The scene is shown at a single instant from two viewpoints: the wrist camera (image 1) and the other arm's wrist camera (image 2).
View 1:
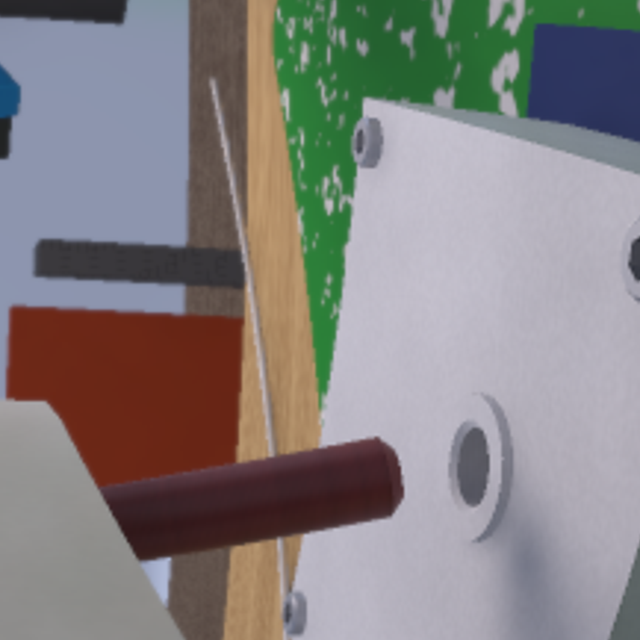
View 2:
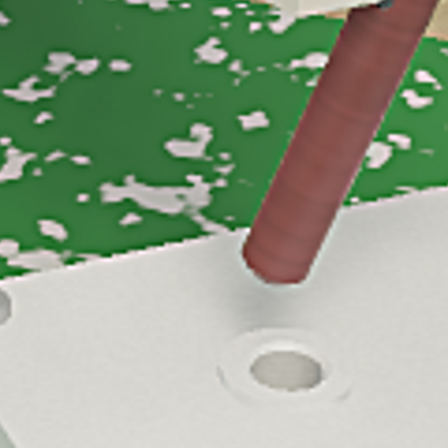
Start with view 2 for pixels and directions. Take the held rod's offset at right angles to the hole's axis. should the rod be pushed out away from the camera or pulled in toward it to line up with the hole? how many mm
pulled in toward the camera, 3.2 mm

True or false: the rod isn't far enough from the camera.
False

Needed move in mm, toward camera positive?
3.2 mm

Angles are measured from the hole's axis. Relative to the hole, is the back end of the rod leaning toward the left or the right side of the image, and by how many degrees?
Toward the right side, 17 degrees

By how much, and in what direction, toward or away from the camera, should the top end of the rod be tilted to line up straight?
3° toward the camera

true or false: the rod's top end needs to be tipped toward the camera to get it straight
true

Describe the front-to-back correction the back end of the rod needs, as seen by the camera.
Leaning toward the camera

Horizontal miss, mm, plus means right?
-2.8 mm

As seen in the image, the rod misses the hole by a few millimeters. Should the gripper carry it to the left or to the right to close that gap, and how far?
To the right, 2.8 mm

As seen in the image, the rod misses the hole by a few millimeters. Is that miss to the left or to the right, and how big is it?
To the left, 2.8 mm
